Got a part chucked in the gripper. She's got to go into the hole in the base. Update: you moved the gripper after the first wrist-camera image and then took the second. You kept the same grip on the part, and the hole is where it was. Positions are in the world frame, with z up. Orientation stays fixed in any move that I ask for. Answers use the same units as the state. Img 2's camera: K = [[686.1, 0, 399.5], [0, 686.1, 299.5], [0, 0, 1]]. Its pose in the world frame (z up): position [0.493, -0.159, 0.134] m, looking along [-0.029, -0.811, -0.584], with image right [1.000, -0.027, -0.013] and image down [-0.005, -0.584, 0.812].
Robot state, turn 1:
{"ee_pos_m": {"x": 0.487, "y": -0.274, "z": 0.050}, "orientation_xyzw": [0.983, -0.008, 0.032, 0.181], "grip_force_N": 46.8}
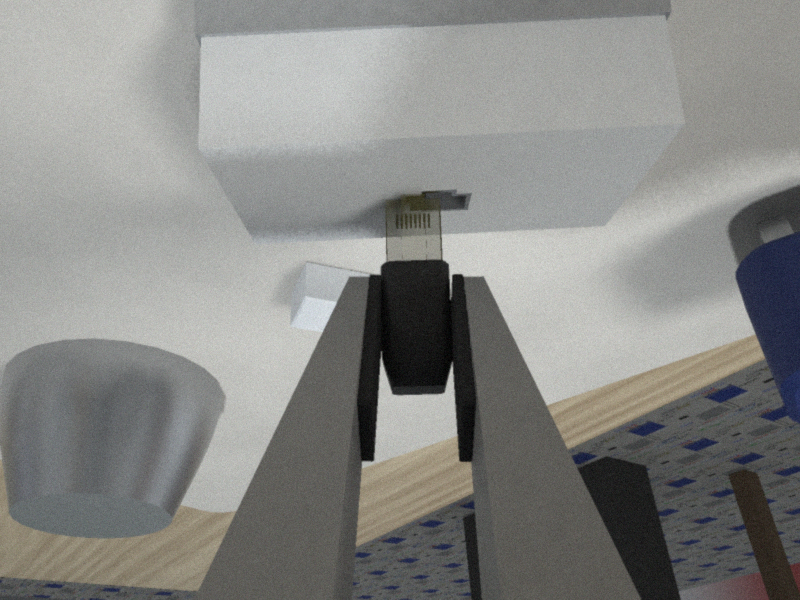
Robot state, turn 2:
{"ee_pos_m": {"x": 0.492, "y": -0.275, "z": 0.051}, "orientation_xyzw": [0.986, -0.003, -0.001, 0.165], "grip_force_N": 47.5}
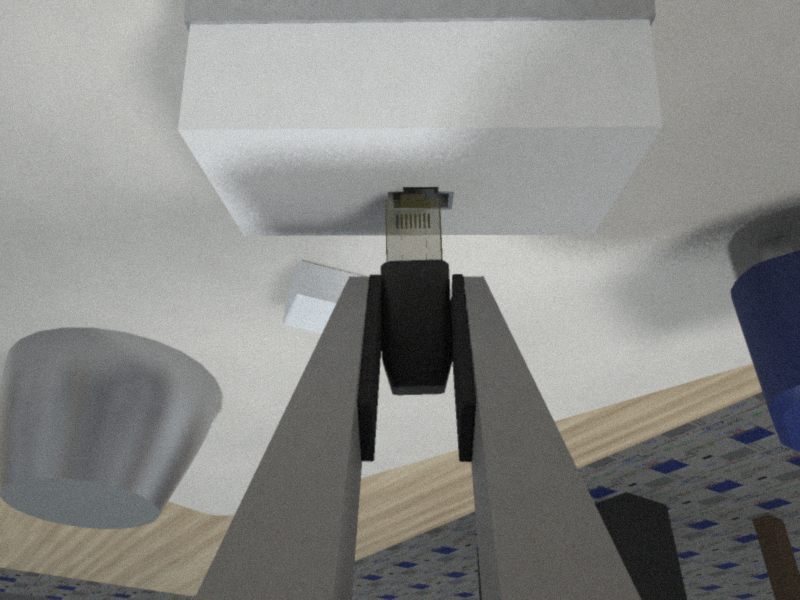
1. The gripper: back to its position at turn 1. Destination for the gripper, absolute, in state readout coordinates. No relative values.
{"x": 0.487, "y": -0.274, "z": 0.050}
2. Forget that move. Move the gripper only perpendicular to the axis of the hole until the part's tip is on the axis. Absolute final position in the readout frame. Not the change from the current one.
{"x": 0.494, "y": -0.276, "z": 0.051}
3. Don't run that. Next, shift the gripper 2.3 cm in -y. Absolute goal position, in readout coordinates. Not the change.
{"x": 0.492, "y": -0.298, "z": 0.051}
